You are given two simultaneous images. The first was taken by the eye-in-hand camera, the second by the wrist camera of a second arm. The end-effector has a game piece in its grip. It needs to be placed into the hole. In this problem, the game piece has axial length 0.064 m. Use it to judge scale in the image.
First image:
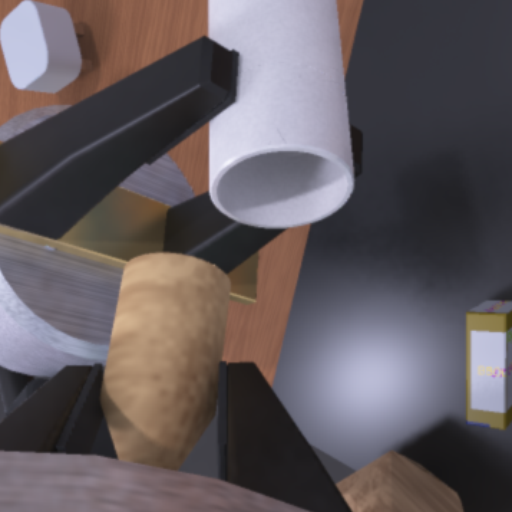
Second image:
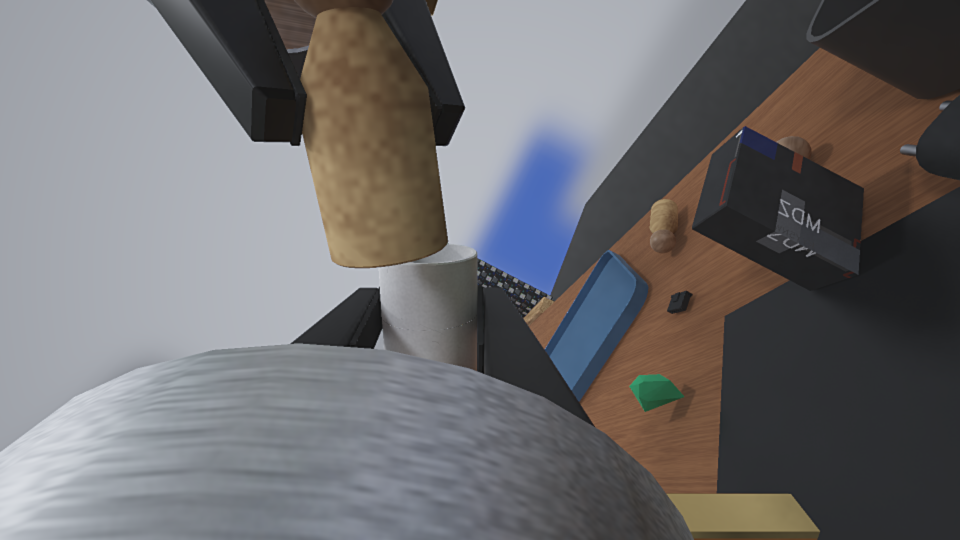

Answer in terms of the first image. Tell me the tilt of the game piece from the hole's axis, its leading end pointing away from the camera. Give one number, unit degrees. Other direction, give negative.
0.5
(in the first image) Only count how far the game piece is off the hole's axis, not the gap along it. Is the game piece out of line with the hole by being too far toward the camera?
No
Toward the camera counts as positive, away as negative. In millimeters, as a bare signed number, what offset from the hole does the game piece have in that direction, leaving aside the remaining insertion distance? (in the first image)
-22.8
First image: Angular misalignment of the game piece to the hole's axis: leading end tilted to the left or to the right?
right
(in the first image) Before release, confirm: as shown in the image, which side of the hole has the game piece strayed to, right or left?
Left
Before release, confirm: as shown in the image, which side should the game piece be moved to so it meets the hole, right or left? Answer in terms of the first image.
Right
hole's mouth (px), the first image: (281, 192)
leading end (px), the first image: (178, 277)
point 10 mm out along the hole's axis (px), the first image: (284, 236)
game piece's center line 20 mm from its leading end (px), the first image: (165, 360)
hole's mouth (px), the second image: (428, 252)
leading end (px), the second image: (391, 250)
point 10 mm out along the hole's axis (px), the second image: (427, 217)
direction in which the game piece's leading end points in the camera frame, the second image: [0.10, 0.94, 0.33]
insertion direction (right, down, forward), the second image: [0.00, 0.97, 0.26]
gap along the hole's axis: 7.4 mm
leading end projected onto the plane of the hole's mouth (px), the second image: (393, 283)
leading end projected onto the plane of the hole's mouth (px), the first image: (178, 248)
